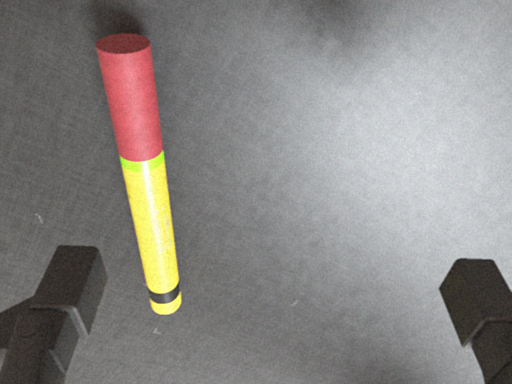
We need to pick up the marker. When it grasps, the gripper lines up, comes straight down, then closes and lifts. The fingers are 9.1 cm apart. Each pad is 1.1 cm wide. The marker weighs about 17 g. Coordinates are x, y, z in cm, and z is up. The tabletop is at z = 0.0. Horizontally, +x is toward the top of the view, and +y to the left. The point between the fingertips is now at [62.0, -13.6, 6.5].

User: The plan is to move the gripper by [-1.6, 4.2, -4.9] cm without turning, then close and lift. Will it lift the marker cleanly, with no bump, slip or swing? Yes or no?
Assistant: No

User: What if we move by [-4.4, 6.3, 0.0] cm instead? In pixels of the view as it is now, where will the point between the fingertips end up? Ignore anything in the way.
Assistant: [86, 349]

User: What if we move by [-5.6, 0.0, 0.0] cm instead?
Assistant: [271, 365]

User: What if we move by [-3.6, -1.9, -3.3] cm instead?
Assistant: [319, 257]
